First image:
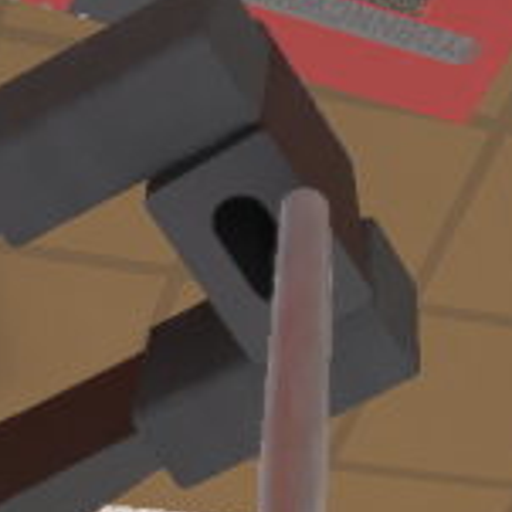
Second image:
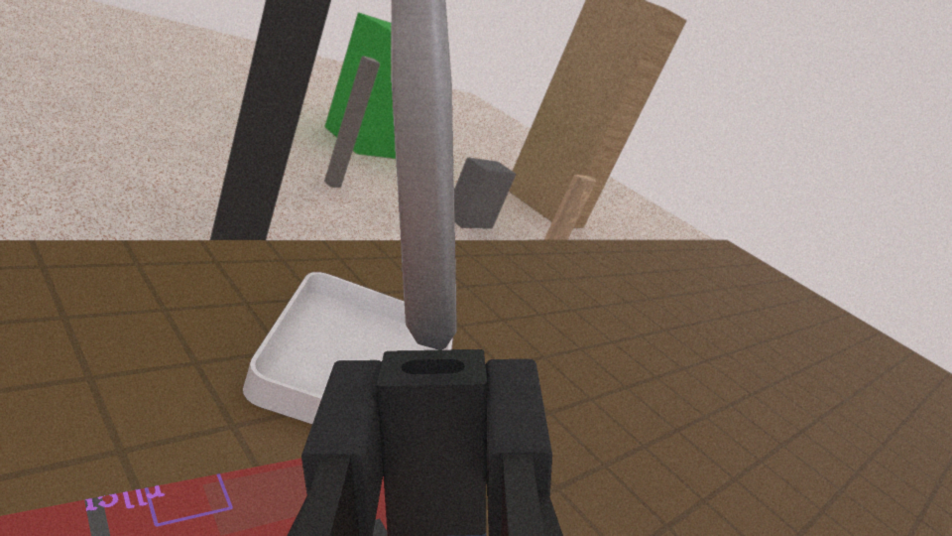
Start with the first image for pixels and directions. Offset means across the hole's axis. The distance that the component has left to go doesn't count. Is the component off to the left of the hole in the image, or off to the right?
It's off to the right.

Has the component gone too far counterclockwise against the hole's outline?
No

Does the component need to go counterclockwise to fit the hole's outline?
Yes

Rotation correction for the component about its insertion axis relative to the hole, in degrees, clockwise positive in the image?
-29

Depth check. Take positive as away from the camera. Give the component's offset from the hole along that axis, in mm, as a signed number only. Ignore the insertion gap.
-3.0

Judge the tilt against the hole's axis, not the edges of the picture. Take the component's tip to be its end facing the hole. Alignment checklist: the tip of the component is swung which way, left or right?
right

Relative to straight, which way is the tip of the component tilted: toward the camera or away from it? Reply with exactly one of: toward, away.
toward

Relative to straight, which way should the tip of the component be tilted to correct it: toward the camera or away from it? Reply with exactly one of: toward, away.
away
